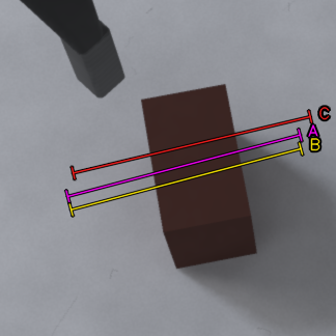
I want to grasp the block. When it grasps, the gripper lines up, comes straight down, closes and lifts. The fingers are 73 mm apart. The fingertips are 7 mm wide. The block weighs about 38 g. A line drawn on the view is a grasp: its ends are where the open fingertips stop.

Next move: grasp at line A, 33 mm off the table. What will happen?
It's held firmly, and lifts cleanly.
